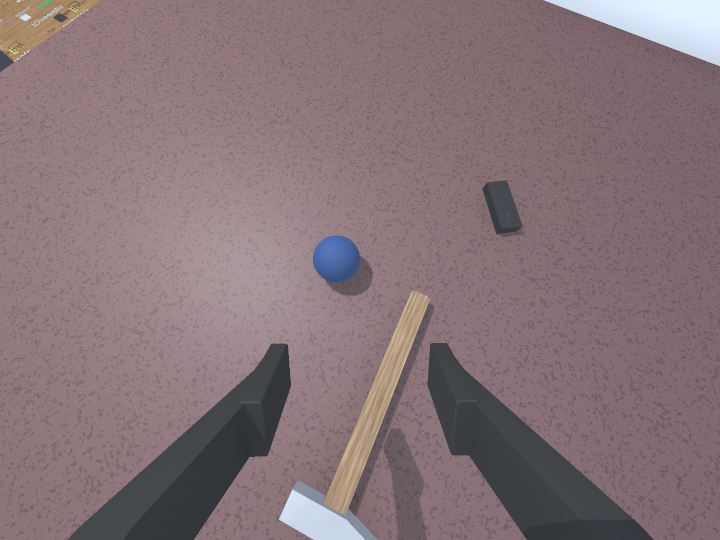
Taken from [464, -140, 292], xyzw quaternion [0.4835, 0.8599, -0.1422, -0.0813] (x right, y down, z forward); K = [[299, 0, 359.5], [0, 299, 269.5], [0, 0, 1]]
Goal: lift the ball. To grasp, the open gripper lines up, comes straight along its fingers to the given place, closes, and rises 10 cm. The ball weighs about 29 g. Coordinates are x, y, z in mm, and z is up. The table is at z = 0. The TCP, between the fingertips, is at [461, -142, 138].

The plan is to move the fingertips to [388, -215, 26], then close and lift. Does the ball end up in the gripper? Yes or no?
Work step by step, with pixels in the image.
Open fingertips: [297, 257] and [368, 257]
Their height above the table: 26 mm
Way in: clear.
The fingers overlap it by 20 mm from their tips.
Width at the pads: 44 mm
Once gripped, the pads press on it about 15° from head-on.
Weight: about 29 g
Center of mass: [336, 258]
The pads can hold that.
Answer: Yes

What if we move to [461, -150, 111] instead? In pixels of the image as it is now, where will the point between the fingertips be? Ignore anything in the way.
[346, 358]

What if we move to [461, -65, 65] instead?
[455, 428]

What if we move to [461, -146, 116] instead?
[352, 361]

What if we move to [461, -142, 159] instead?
[359, 364]

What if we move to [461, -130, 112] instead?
[376, 377]

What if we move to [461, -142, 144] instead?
[359, 364]

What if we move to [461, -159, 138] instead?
[329, 346]
